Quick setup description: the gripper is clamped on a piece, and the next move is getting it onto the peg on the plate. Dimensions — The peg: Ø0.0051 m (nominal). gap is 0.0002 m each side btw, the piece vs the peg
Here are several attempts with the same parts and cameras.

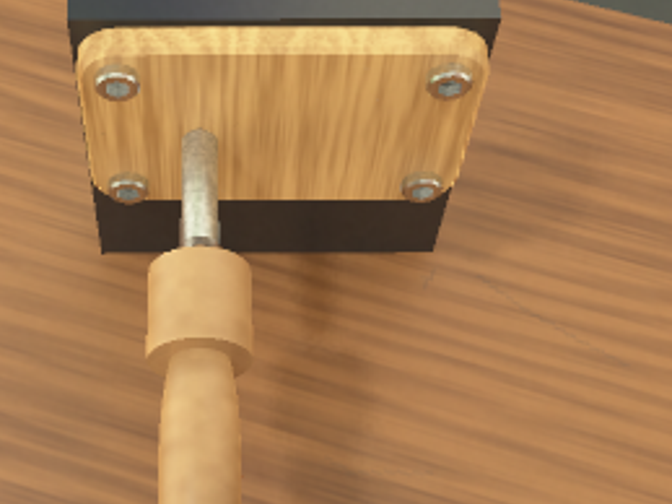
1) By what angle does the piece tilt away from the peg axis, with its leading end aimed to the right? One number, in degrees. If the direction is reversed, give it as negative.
0

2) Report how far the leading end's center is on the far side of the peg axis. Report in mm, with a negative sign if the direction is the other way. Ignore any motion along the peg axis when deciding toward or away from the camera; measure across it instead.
0.0

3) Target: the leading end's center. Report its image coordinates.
(199, 271)

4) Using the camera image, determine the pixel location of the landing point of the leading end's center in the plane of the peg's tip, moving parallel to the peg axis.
(199, 251)

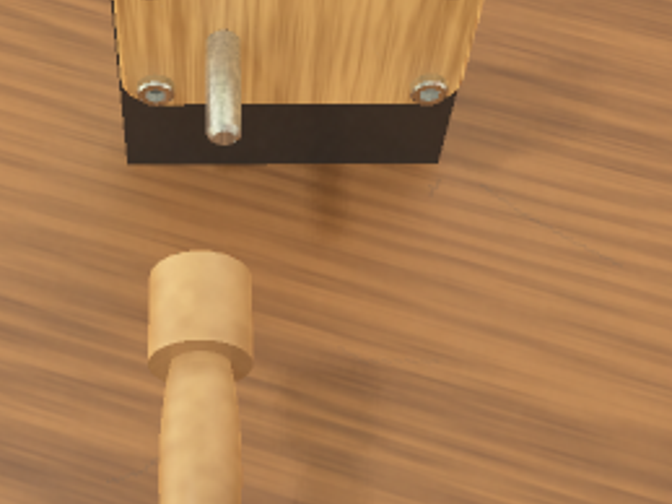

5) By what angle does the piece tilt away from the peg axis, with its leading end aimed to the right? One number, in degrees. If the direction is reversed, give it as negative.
0

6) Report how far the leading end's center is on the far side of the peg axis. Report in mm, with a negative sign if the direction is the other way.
-3.1

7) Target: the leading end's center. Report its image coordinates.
(200, 276)

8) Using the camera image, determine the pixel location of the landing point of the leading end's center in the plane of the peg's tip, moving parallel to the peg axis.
(200, 125)

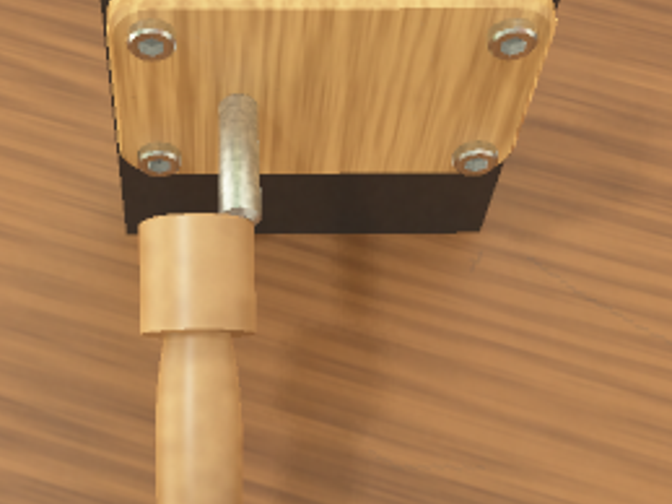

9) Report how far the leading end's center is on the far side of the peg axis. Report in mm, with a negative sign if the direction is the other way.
-4.8

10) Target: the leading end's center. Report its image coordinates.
(196, 223)

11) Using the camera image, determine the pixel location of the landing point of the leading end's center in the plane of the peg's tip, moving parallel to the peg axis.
(196, 203)

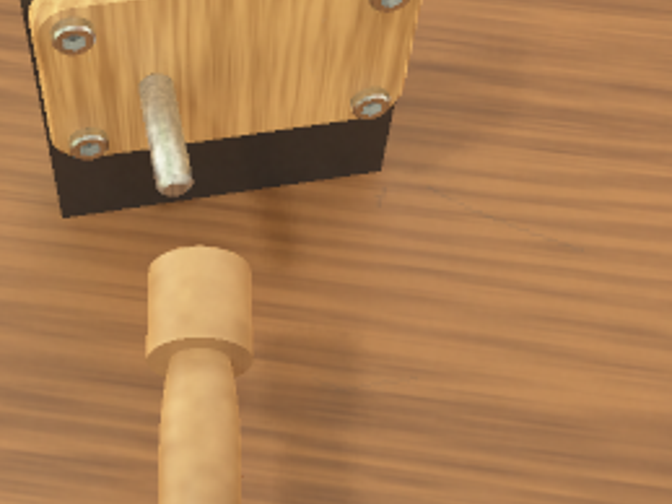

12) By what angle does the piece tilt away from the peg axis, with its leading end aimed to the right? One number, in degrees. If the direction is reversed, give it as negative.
10

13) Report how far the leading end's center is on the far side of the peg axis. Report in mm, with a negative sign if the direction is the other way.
0.1

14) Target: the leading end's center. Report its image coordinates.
(199, 271)

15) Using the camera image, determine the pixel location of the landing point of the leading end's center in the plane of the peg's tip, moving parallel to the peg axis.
(183, 188)

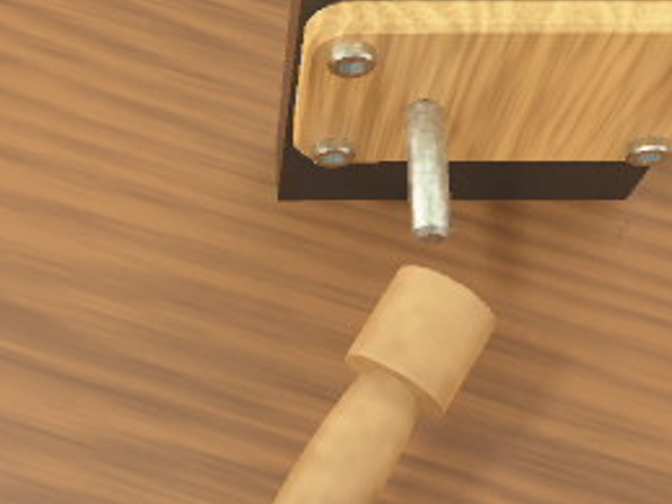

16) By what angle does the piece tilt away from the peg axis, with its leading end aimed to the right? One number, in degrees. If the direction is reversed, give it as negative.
33

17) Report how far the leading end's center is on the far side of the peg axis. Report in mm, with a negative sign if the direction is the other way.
-0.1

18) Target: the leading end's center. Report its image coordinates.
(447, 296)

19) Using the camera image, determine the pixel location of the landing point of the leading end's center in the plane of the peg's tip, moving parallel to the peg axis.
(443, 237)

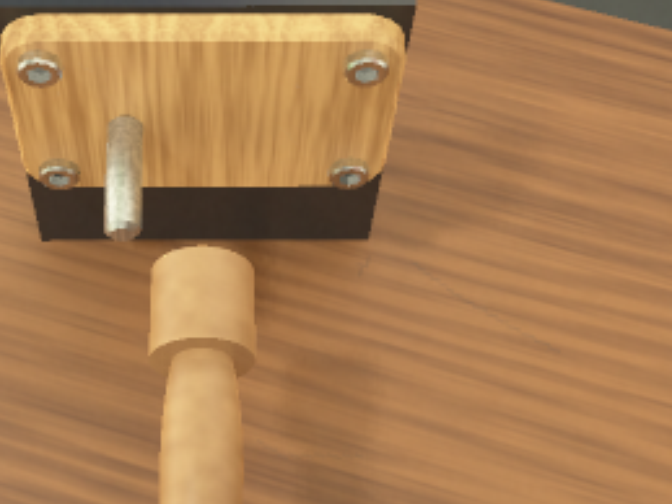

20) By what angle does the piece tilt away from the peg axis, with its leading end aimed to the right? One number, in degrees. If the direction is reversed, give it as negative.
0

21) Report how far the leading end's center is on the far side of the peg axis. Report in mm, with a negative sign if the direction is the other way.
-1.9

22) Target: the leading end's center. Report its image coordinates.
(202, 270)

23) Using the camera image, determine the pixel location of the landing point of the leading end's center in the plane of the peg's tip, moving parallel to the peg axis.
(202, 229)
